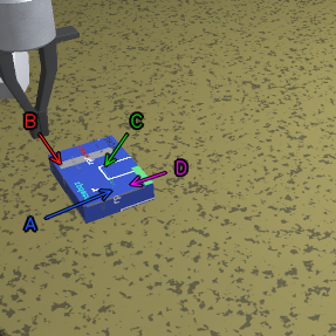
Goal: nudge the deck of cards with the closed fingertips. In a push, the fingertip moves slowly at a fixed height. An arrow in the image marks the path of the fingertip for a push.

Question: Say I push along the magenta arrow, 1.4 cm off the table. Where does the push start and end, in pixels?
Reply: From (165, 172) to (131, 184)

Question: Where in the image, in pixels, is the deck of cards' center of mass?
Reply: (99, 176)

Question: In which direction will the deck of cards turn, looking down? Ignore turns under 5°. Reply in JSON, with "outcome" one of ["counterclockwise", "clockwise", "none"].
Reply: {"outcome": "clockwise"}
